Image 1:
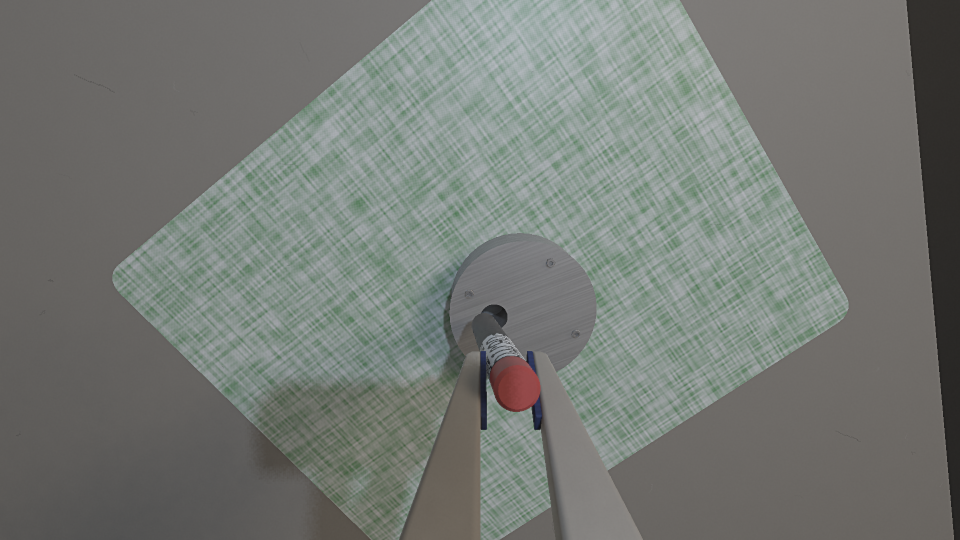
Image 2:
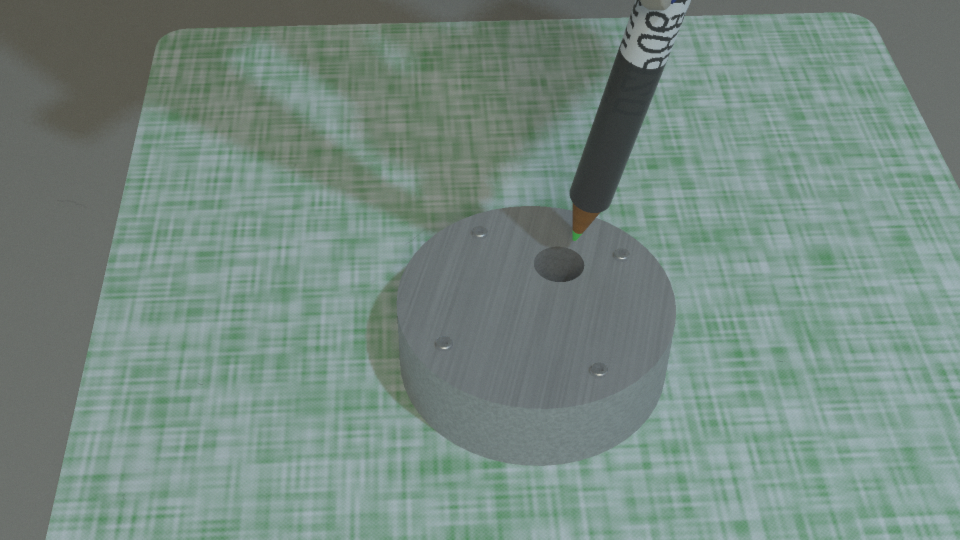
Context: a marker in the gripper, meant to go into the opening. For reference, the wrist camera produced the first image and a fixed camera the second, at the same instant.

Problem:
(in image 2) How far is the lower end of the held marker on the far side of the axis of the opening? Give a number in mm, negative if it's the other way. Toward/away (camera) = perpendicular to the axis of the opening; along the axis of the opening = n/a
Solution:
5.7

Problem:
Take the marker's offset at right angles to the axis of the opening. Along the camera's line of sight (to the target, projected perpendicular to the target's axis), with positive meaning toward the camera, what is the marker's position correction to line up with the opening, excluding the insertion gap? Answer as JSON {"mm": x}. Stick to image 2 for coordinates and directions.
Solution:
{"mm": 5.7}

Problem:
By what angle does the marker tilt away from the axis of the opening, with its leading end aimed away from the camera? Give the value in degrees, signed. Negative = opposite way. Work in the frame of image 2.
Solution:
7.8

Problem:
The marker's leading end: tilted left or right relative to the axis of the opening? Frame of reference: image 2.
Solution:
left

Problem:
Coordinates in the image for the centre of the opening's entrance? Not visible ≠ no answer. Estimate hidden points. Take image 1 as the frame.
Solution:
(494, 317)

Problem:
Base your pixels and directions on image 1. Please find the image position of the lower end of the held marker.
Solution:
(480, 319)

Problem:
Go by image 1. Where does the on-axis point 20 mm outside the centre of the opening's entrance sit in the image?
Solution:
(496, 332)

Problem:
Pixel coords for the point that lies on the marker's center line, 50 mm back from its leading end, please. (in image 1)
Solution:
(491, 338)

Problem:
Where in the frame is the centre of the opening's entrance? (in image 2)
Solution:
(559, 264)

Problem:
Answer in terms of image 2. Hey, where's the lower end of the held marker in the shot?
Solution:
(574, 239)

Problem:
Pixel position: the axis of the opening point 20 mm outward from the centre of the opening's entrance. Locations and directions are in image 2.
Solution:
(563, 209)

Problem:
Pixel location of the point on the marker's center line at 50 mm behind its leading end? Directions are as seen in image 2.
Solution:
(621, 113)

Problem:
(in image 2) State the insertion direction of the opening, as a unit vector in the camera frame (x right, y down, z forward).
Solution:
[-0.01, 0.71, 0.71]

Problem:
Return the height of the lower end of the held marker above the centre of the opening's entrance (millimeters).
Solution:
4.3 mm

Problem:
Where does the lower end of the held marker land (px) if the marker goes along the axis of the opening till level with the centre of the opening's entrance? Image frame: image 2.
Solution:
(573, 250)

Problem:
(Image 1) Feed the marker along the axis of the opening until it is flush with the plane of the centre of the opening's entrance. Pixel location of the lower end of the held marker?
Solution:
(480, 316)
